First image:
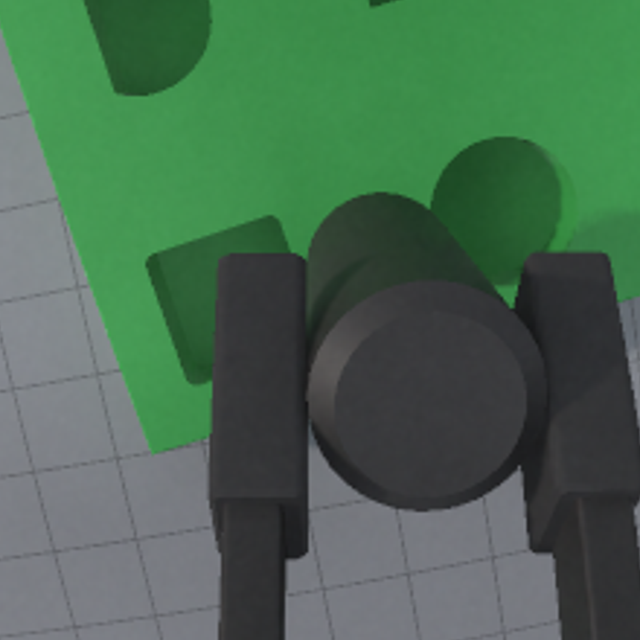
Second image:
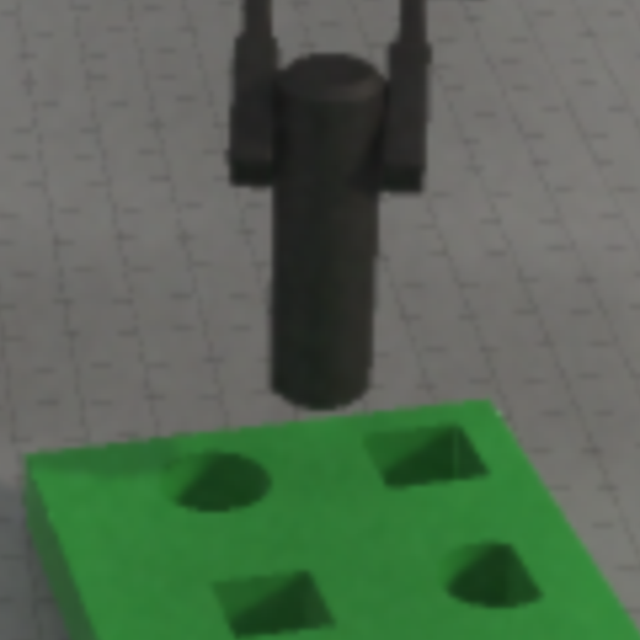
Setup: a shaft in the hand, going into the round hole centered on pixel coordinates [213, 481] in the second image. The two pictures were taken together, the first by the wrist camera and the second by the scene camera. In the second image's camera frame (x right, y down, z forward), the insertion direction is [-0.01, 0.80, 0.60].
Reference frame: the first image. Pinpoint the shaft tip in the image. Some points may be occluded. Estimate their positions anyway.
[380, 264]
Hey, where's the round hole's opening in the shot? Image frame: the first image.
[505, 212]
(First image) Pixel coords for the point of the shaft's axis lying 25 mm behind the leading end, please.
[395, 305]
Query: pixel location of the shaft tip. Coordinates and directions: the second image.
[319, 391]
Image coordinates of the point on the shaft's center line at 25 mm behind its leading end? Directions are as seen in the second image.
[323, 265]
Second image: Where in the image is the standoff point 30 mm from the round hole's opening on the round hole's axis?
[215, 336]
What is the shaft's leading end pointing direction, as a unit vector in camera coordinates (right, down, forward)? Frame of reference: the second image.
[-0.01, 0.81, 0.58]
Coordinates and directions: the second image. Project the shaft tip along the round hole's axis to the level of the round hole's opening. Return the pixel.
[316, 472]
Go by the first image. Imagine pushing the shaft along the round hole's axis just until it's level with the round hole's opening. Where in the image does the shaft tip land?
[372, 246]
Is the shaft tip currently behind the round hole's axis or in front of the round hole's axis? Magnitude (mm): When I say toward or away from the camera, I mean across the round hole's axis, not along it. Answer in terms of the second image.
4 mm behind
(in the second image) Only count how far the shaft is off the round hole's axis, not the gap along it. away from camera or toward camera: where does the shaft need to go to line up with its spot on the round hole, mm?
toward camera, 4 mm
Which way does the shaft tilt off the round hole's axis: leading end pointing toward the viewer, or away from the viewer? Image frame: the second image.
Toward
